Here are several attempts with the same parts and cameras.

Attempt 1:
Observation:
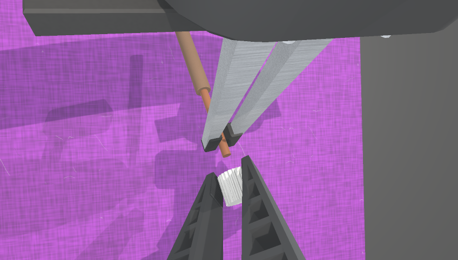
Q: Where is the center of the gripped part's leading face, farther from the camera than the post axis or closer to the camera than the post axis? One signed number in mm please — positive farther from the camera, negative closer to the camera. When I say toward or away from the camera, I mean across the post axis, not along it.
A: 3.1

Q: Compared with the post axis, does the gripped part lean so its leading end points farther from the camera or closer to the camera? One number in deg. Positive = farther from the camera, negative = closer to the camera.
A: 1

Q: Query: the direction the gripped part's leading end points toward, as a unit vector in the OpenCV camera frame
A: [-0.33, -0.85, 0.41]

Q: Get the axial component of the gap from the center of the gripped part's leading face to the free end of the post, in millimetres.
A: 11.5

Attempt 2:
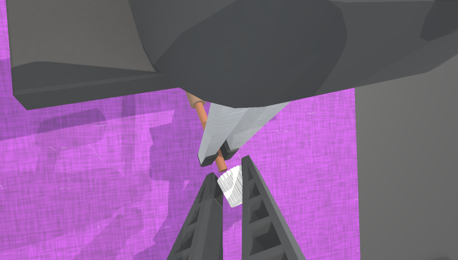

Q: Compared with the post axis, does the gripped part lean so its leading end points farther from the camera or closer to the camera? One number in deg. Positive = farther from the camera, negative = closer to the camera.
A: 3

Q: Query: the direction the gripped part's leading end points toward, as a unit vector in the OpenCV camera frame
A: [-0.49, -0.77, 0.40]

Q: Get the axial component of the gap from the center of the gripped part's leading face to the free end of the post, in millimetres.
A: 3.8

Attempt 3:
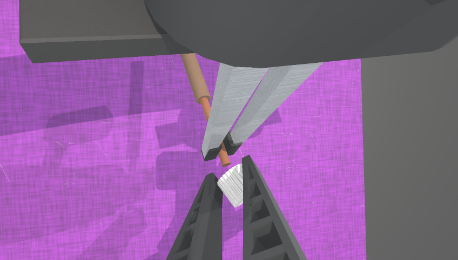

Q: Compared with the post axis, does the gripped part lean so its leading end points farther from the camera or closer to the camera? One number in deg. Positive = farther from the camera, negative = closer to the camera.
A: 0

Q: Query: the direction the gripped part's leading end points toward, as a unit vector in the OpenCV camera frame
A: [-0.60, -0.70, 0.38]

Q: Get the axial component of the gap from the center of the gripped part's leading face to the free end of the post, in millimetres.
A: 6.2

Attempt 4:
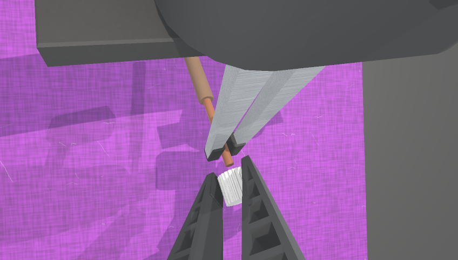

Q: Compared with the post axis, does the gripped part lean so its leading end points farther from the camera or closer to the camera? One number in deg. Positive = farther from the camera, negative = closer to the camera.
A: 0

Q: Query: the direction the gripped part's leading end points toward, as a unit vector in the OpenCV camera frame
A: [-0.33, -0.85, 0.41]

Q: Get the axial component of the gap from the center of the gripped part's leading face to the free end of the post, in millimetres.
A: 5.5

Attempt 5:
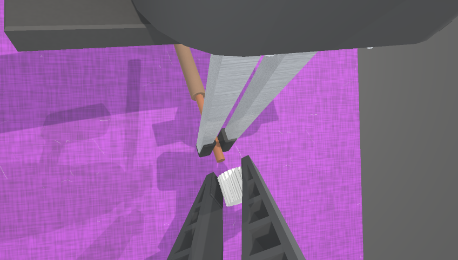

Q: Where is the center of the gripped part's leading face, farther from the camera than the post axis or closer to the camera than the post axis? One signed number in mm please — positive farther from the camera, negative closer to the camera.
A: 1.5

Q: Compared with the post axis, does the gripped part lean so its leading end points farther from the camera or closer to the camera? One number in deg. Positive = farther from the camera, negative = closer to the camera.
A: 0

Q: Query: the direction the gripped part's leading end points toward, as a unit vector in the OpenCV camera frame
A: [-0.33, -0.85, 0.41]

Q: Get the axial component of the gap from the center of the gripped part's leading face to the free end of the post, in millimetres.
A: 10.0

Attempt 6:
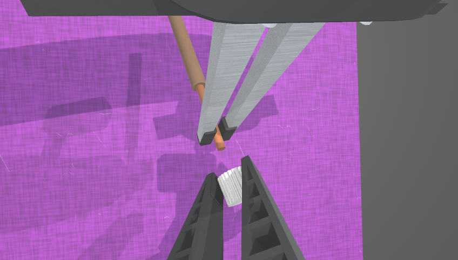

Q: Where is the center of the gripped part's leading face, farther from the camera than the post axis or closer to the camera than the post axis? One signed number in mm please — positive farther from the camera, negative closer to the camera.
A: 2.9

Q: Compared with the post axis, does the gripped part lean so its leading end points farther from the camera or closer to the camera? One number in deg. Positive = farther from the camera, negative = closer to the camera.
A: 0

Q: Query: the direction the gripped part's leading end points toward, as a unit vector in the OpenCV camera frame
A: [-0.39, -0.83, 0.40]

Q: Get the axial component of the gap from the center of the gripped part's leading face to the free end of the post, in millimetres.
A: 17.3

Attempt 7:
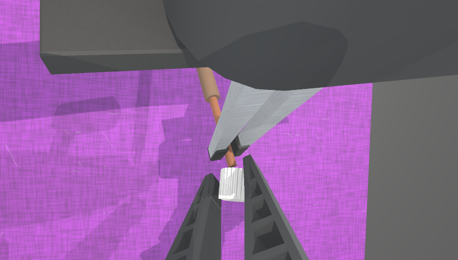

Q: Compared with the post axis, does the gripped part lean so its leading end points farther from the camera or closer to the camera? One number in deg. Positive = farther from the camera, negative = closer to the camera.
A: -1

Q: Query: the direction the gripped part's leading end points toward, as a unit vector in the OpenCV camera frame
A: [0.08, -0.93, 0.35]

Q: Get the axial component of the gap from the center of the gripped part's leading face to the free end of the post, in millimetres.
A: 3.8

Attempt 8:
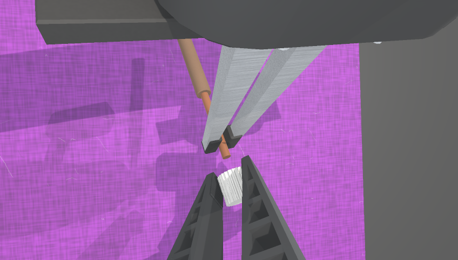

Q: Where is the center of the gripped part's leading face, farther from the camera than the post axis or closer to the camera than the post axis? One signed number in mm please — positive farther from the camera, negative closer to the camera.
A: 0.1

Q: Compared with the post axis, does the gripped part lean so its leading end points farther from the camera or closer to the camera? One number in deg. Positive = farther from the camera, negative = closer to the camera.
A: 0

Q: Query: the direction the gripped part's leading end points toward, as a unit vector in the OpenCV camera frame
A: [-0.33, -0.85, 0.41]

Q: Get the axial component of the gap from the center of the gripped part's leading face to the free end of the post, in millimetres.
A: 11.4
